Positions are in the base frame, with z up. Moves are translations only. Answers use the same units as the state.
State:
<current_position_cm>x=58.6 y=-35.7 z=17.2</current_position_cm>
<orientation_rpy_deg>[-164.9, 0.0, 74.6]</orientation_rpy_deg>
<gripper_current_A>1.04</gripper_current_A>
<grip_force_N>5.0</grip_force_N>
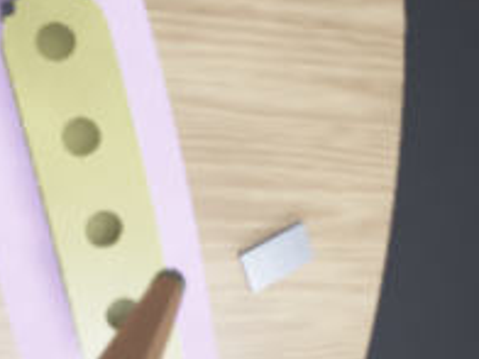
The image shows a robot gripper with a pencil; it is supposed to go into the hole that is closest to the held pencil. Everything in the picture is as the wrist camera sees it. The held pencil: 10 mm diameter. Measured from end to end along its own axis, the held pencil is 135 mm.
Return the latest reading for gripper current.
1.04 A
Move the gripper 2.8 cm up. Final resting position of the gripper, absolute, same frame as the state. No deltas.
x=58.6 y=-35.7 z=20.0
